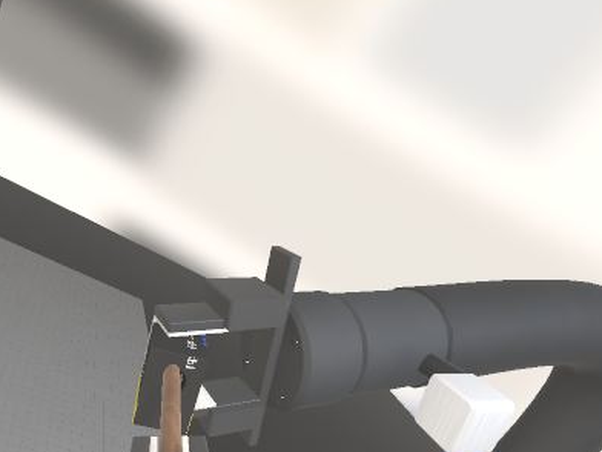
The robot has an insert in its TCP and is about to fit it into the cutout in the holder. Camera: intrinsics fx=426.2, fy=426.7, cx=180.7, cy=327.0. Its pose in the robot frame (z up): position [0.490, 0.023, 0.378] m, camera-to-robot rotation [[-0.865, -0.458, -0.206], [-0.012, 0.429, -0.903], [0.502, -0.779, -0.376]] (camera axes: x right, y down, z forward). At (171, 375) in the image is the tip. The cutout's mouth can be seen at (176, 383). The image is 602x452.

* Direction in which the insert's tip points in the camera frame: [-0.01, -0.39, 0.92]
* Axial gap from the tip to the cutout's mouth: 8 mm
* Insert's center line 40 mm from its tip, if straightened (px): (170, 435)

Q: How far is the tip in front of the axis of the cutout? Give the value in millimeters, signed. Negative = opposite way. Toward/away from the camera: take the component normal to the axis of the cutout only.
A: 8

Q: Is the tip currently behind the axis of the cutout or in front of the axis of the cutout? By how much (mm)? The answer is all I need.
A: In front, 8 mm

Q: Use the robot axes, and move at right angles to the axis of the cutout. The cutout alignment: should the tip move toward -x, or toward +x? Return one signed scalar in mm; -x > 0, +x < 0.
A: 6

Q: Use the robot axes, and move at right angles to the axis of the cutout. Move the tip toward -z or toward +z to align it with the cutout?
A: -z

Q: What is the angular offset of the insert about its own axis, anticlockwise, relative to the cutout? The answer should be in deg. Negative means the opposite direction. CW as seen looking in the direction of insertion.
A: 2

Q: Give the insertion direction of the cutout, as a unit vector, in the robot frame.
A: [0.00, -1.00, -0.05]

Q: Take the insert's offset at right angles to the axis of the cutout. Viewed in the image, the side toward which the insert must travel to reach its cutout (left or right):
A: Right

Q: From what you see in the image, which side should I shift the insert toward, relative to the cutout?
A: The right

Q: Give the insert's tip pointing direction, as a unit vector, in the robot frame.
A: [0.00, -1.00, -0.05]
